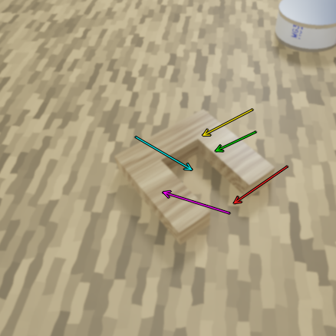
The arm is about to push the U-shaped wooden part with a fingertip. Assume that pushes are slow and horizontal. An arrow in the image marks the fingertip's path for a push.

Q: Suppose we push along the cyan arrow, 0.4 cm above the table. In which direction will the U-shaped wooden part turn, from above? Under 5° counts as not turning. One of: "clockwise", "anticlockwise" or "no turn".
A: no turn
